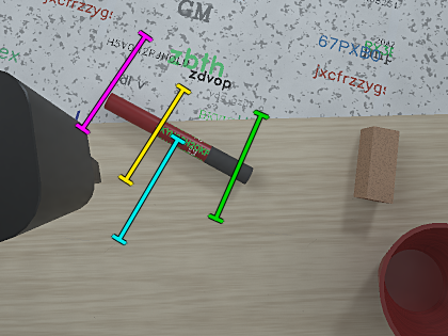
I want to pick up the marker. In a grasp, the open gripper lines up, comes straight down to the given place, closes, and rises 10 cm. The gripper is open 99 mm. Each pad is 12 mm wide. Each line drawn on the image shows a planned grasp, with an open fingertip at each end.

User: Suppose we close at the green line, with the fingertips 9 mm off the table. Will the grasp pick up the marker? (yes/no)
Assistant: yes
